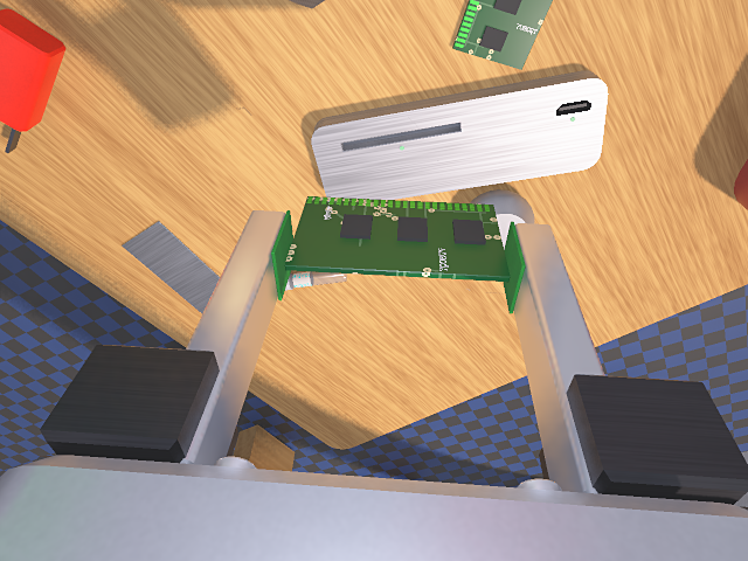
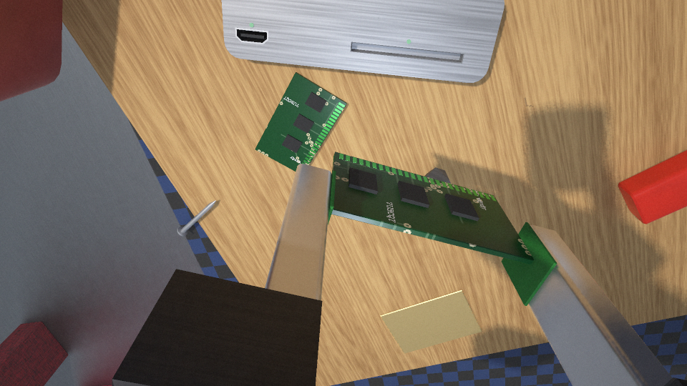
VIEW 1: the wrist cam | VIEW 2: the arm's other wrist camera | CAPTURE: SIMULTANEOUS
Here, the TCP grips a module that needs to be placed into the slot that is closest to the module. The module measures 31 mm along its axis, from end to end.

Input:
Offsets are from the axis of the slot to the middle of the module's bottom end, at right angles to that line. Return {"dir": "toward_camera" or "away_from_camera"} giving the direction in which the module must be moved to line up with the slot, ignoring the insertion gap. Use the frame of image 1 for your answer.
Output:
{"dir": "away_from_camera"}
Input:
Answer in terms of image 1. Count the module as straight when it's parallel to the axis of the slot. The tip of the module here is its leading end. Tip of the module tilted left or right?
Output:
Right
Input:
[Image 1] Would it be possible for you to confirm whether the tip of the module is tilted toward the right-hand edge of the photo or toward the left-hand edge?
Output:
It is tilted toward the right-hand edge.
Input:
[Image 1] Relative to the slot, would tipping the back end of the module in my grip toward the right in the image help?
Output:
Yes
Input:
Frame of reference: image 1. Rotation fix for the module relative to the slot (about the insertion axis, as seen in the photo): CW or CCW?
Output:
CCW
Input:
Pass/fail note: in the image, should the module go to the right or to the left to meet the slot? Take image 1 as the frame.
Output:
To the right
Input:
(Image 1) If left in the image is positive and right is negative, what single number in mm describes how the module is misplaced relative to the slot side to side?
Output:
+1 mm
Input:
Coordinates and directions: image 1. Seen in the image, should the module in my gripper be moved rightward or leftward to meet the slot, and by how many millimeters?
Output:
Rightward, 1 mm
